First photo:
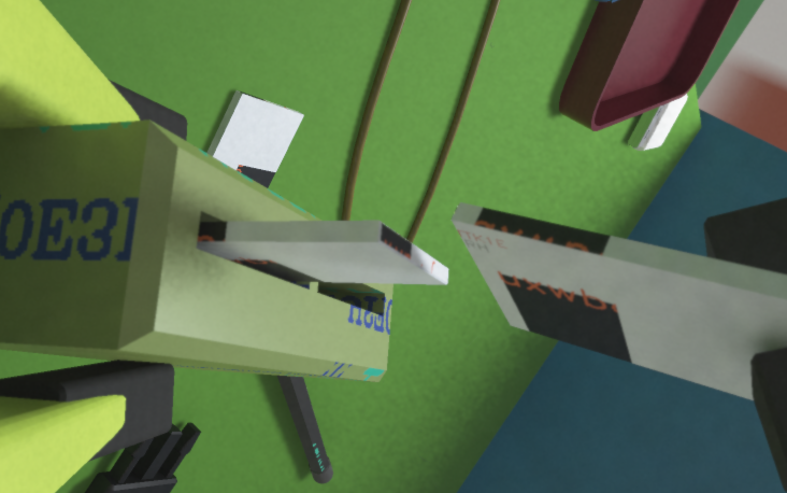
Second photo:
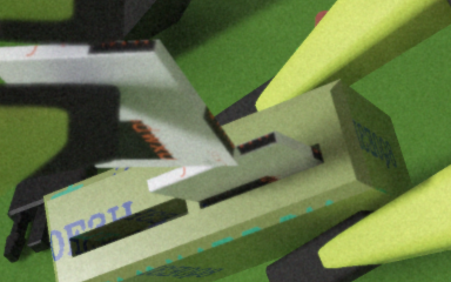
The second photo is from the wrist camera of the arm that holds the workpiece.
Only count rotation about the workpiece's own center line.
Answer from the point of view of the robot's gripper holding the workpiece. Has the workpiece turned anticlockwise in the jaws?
yes
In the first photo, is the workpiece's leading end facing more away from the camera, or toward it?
away
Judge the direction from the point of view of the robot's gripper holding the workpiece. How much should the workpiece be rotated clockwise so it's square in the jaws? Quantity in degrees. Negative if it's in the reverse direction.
4.4
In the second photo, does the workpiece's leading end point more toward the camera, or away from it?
away
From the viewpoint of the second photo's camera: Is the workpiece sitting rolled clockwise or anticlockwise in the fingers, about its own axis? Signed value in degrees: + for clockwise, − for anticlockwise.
-4.4
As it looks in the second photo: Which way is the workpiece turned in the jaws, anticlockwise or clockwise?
anticlockwise
